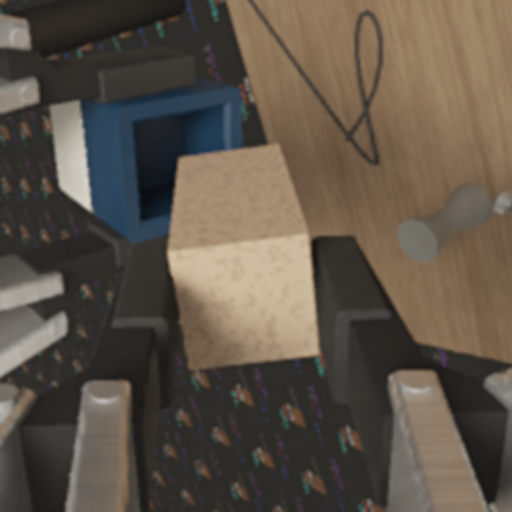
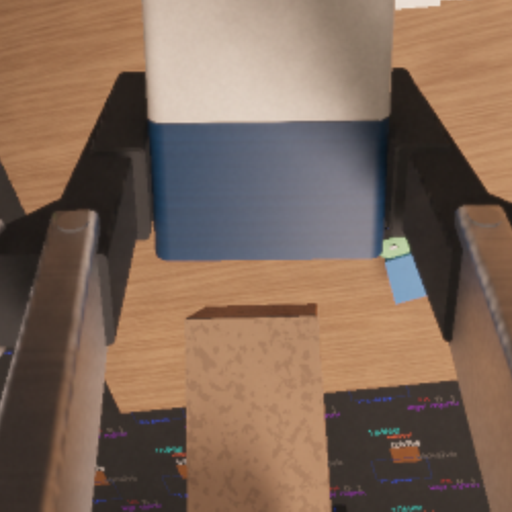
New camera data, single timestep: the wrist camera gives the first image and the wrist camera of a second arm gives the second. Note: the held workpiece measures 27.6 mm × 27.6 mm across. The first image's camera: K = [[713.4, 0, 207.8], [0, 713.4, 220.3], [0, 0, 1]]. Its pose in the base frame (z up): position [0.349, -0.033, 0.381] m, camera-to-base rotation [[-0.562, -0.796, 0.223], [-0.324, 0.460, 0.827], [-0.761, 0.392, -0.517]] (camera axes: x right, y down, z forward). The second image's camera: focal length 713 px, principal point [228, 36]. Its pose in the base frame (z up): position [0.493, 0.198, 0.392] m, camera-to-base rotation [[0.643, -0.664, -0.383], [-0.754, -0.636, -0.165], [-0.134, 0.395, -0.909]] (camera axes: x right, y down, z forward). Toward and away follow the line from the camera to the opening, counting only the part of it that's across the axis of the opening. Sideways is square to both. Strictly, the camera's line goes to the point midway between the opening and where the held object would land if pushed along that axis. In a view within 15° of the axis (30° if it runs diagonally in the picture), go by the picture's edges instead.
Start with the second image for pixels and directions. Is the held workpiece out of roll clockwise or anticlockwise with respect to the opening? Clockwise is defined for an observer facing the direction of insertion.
Anticlockwise

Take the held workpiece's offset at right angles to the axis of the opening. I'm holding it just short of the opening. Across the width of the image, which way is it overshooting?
To the left.

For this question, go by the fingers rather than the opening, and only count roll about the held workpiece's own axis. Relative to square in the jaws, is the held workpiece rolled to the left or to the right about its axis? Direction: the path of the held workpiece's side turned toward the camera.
Left

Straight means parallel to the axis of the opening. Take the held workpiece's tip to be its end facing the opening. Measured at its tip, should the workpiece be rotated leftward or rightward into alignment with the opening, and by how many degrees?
Rightward, 2°

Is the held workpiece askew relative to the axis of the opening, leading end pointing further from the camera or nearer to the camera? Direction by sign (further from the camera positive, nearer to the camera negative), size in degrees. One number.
32
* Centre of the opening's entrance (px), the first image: [185, 164]
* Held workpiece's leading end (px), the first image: [235, 197]
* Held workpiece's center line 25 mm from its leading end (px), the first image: [238, 232]
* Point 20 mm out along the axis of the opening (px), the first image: [220, 182]
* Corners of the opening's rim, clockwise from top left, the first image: [136, 124], [226, 107], [228, 200], [144, 223]
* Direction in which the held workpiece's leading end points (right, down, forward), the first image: [0.00, -0.38, 0.93]
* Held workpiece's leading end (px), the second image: [255, 310]
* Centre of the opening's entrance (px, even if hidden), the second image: [264, 201]
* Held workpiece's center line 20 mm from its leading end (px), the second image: [259, 407]
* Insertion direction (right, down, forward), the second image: [-0.02, -0.96, -0.28]
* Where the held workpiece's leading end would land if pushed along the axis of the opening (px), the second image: [254, 201]
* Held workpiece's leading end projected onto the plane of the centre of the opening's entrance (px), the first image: [185, 171]
